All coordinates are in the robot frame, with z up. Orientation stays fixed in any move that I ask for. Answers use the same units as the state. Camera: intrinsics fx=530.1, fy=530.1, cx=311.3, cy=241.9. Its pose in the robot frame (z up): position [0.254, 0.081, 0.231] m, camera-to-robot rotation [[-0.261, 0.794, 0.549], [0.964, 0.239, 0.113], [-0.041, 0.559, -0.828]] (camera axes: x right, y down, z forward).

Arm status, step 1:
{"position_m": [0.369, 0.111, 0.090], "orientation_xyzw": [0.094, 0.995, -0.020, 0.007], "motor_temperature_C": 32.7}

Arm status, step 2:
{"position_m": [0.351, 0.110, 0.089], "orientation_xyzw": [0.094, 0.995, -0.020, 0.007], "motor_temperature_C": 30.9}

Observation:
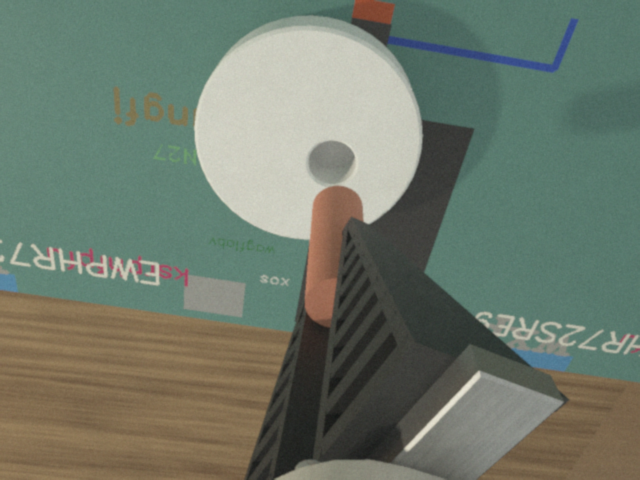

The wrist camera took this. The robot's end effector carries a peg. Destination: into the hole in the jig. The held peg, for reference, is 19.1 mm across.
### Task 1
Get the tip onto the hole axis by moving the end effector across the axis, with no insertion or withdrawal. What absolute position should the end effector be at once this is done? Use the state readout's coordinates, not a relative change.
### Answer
[0.351, 0.108, 0.089]
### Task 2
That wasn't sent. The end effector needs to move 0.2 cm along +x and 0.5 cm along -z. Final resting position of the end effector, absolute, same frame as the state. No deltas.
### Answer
[0.353, 0.110, 0.084]
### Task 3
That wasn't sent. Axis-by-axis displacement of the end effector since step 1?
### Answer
[-0.018, -0.001, -0.001]
